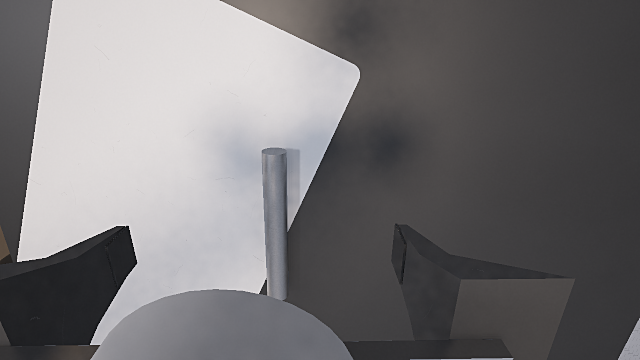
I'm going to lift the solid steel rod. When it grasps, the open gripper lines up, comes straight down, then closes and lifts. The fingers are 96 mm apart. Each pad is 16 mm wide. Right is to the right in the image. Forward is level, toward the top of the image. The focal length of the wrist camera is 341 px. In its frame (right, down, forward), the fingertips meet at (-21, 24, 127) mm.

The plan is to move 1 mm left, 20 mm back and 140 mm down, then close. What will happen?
It's held firmly, and lifts cleanly.
